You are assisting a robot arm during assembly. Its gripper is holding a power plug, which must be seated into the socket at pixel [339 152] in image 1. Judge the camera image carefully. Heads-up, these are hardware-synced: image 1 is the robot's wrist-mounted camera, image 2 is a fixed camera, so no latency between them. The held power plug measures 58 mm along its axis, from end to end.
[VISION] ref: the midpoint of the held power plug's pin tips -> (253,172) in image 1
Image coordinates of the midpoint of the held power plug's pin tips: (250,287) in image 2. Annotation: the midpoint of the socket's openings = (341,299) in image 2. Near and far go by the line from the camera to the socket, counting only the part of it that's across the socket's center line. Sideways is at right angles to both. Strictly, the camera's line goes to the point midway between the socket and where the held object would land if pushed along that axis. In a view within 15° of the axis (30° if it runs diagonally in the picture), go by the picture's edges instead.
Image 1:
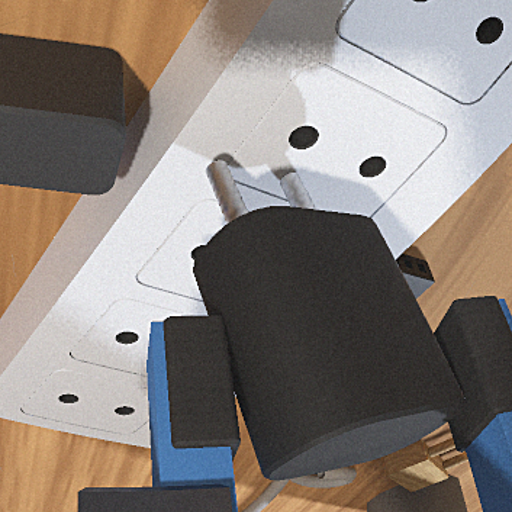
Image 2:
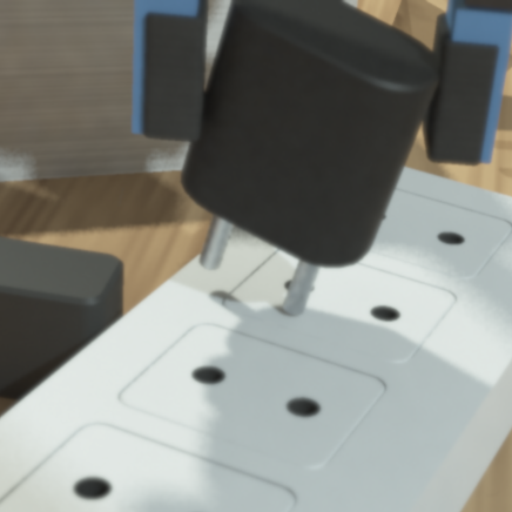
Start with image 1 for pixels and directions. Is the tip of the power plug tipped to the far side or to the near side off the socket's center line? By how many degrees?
near side, 11°
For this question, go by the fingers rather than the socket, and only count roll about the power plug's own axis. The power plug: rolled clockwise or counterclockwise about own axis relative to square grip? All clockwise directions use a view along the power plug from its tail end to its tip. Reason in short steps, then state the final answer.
Across its tip, its midline runs from (247,179) to (259,165)
Square in the fingers, that would run from (251,179) to (255,165)
So it's rolled about 25° clockwise
Answer: clockwise
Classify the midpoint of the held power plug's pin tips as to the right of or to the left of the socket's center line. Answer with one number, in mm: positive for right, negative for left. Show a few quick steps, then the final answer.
Tip at (253,172), socket at (339,152)
Gap along the axis ≈ 2.8 mm
Pushed straight in, it lands at (251,162)
Its miss has a component of 87.3 px left
Scale that way ≈ 4.91 px/mm
Offset = 87.3 / 4.91 = 17.8 mm
Answer: -17.8
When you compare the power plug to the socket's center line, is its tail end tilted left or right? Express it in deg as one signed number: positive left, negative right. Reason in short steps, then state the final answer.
Tip at (253,172)
50 mm back along its center line: (354,400)
If it were straight, that would be at (303,397)
The difference has a component of 46.4 px right
At about 6.39 px/mm, that's 46.4 / 6.39 = 7.3 mm
Its tail end leans asin(7.3 / 50) = 8° that way, so its tip points left
Answer: -8
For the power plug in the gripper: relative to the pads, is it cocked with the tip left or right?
left
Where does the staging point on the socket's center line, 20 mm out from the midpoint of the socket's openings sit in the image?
(366,225)
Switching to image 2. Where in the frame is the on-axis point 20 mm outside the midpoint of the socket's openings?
(352,210)
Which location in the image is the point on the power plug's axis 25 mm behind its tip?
(286,184)
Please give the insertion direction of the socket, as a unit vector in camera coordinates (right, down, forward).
[-0.12, 0.84, 0.53]
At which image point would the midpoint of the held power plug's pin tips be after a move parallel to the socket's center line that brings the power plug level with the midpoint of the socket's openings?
(249,299)
